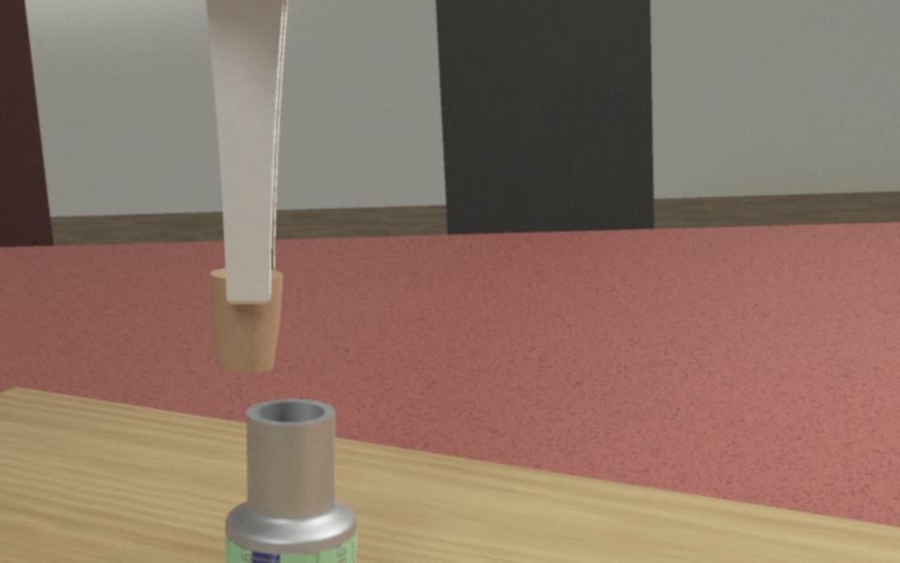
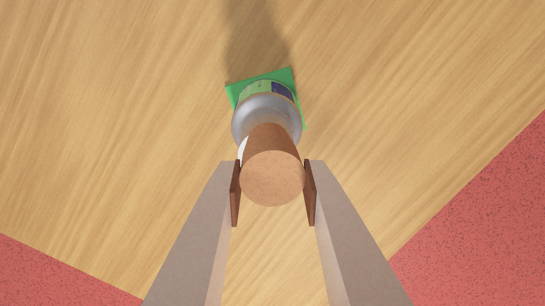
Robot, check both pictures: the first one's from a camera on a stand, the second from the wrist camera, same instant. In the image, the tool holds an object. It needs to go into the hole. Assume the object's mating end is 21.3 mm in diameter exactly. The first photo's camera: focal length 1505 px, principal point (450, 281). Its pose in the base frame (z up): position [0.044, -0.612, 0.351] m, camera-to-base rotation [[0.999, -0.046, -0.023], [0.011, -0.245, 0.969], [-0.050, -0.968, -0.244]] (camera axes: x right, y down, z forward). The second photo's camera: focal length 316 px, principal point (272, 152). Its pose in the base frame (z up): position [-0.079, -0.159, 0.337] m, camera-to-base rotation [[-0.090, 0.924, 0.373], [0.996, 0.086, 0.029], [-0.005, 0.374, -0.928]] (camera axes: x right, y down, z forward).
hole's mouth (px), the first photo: (290, 411)
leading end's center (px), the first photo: (245, 366)
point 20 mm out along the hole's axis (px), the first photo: (290, 351)
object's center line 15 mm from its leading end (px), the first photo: (245, 320)
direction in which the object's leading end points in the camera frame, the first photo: [-0.04, 0.98, 0.17]
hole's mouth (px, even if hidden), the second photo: (266, 156)
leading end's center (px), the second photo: (268, 141)
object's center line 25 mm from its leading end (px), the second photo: (271, 172)
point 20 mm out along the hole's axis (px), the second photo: (266, 177)
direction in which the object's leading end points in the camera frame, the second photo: [-0.06, -0.46, 0.88]
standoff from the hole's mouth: 14.8 mm
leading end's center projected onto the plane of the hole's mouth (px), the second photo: (268, 128)
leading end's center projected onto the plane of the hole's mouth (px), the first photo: (245, 411)
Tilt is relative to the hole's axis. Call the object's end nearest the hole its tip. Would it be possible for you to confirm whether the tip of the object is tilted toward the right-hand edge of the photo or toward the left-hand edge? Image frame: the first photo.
It is tilted toward the left-hand edge.
